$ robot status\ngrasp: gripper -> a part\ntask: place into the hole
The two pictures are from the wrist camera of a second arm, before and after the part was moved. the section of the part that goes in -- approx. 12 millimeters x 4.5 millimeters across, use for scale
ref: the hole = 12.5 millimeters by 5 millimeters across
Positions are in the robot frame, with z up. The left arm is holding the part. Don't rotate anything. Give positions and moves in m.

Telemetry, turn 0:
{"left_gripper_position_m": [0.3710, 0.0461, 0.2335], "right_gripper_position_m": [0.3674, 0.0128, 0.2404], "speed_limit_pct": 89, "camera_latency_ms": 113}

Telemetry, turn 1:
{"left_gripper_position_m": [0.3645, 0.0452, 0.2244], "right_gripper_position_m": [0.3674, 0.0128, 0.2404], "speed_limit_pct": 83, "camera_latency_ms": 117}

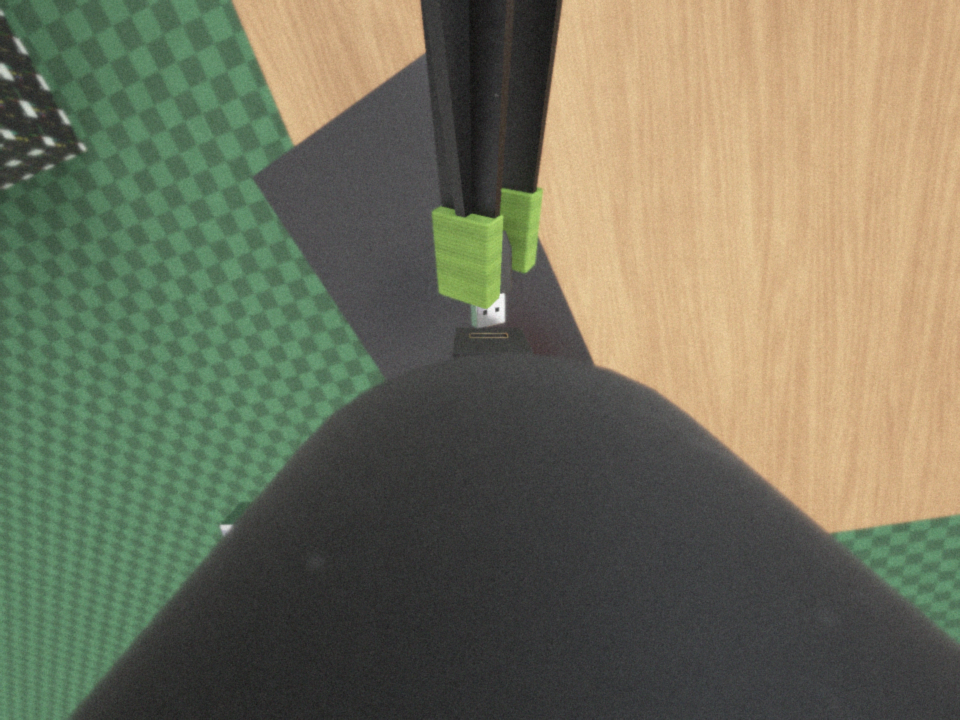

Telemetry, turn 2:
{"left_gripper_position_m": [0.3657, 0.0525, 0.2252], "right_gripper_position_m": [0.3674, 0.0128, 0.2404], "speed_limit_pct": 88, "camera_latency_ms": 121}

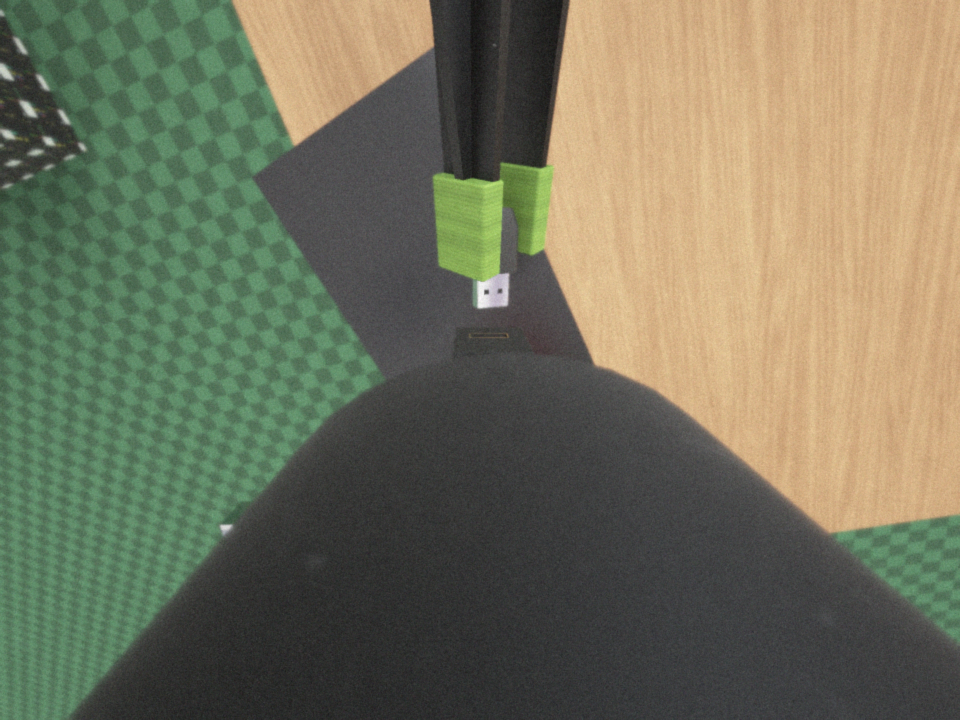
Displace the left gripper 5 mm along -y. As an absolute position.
[0.3657, 0.0475, 0.2252]
